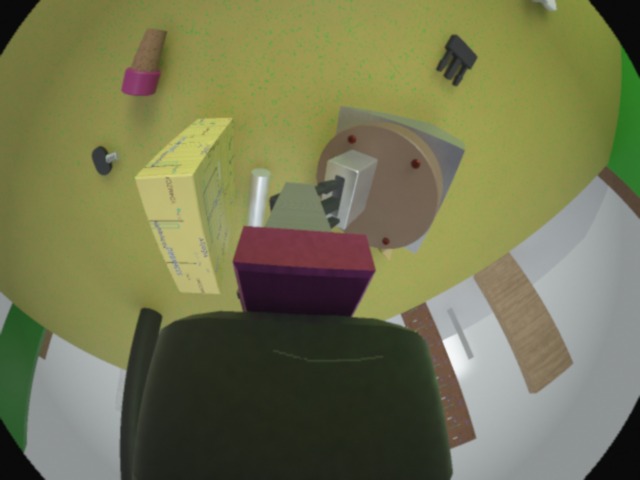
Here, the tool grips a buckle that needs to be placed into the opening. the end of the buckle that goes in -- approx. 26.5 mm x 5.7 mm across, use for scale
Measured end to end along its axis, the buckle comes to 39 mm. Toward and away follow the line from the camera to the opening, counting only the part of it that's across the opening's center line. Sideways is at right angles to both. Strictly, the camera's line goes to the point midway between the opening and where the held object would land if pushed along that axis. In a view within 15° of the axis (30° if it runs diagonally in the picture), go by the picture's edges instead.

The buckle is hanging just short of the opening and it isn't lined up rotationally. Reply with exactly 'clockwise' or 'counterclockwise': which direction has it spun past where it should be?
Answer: counterclockwise

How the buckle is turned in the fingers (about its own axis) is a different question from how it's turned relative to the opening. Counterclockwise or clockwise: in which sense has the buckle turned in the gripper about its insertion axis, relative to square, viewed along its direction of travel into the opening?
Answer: Counterclockwise

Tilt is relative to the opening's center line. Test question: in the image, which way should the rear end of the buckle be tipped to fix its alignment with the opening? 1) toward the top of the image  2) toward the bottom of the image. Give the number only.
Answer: 2

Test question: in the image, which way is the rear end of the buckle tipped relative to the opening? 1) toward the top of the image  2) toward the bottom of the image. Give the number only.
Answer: 1

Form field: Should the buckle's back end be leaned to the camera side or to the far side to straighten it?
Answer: The back end should be leaned 4° to the camera side.

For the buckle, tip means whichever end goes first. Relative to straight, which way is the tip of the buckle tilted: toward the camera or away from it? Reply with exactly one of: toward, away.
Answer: toward

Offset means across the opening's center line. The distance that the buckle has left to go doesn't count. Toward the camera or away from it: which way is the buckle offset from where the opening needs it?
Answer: Toward

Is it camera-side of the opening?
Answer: Yes.

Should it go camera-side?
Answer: No.
